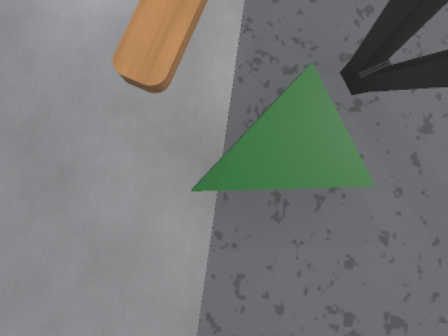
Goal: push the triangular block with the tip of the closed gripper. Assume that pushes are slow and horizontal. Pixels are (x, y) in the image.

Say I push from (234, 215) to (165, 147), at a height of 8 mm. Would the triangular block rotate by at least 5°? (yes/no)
yes
